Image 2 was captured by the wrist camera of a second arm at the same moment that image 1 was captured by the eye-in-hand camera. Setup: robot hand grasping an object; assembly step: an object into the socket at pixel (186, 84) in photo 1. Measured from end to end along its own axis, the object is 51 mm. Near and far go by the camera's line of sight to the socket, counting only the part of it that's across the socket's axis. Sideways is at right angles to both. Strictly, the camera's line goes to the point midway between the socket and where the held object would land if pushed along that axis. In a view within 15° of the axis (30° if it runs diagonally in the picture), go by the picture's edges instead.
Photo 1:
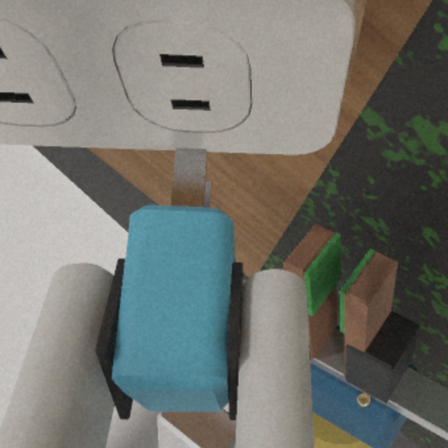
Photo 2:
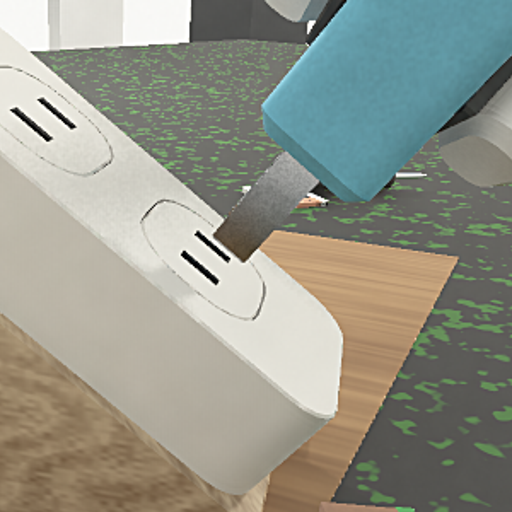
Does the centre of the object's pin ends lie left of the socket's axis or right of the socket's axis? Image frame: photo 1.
Right
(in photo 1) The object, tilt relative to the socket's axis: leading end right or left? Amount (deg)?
0 degrees
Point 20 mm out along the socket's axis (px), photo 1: (179, 170)
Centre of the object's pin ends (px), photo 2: (234, 238)
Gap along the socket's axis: 9.9 mm
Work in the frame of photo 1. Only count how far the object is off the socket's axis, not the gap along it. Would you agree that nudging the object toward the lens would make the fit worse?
No
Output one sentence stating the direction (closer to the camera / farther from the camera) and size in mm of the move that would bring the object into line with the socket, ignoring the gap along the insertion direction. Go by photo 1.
Move it 13.8 mm closer to the camera.
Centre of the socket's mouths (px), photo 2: (206, 256)
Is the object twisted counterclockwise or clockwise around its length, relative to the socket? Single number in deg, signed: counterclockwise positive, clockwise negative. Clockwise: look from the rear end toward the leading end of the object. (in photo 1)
-2
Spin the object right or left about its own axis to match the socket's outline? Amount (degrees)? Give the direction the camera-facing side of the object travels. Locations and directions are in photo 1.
Left, 2 degrees
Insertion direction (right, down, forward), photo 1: [-0.01, -0.94, 0.34]
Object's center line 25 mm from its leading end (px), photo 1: (186, 272)
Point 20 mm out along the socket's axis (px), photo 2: (285, 167)
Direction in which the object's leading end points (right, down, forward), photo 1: [-0.01, -0.94, 0.34]
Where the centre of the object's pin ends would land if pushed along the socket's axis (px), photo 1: (197, 127)
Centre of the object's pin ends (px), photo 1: (194, 165)
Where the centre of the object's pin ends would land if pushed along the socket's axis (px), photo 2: (193, 284)
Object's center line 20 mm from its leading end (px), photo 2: (327, 134)
